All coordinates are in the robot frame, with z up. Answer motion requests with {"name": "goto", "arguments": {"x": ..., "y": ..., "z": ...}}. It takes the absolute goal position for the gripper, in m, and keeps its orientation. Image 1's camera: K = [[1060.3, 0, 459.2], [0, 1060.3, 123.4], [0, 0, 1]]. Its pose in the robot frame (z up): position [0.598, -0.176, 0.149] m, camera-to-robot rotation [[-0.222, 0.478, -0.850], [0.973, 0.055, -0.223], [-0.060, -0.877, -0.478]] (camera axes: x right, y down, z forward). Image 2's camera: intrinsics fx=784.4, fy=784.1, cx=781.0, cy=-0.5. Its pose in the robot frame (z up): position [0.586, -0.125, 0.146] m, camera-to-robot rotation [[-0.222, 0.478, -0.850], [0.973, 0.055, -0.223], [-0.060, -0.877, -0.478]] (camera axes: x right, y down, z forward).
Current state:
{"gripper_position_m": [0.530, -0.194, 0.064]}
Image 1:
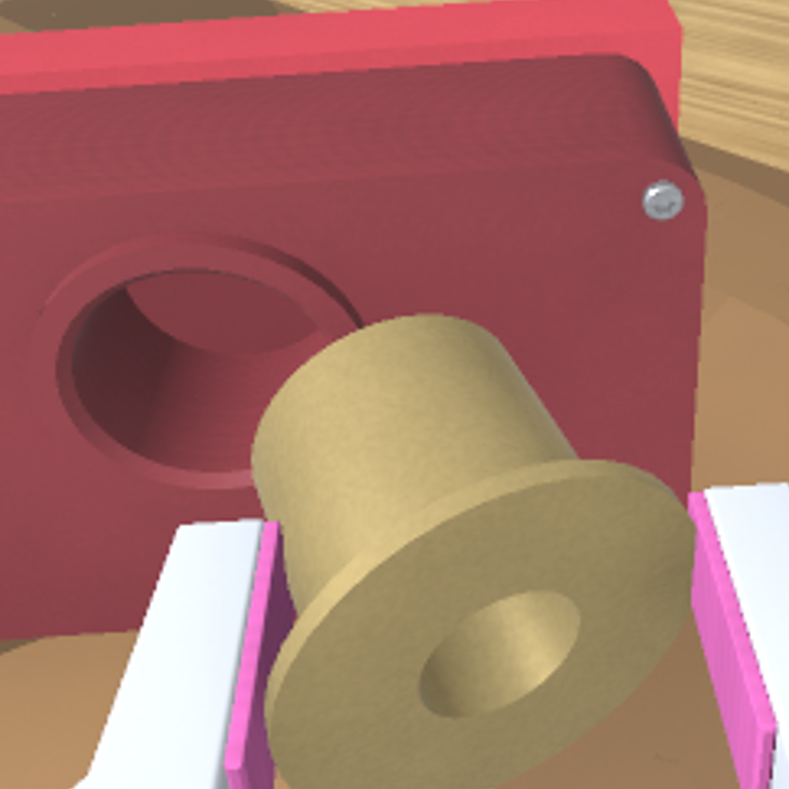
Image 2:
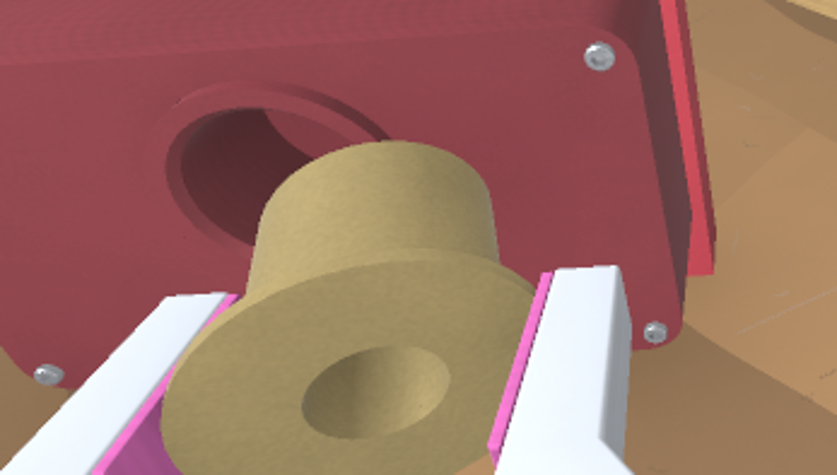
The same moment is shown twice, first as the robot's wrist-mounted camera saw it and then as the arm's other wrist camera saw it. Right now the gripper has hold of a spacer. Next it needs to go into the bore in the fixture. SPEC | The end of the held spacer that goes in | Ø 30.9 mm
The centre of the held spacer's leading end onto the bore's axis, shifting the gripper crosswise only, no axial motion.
{"name": "goto", "arguments": {"x": 0.536, "y": -0.217, "z": 0.060}}
